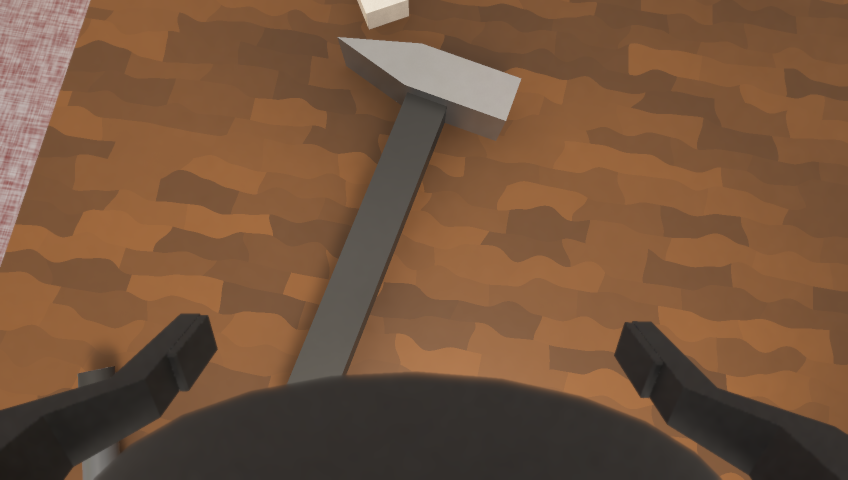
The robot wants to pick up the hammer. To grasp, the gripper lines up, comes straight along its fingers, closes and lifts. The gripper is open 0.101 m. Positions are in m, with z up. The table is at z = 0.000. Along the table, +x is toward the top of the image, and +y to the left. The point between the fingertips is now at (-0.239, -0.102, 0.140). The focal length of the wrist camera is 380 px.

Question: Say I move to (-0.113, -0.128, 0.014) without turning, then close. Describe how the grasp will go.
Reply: It's held firmly, and lifts cleanly.

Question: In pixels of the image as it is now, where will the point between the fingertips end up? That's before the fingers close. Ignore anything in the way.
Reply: (460, 109)

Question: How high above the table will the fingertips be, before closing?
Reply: 0.014 m
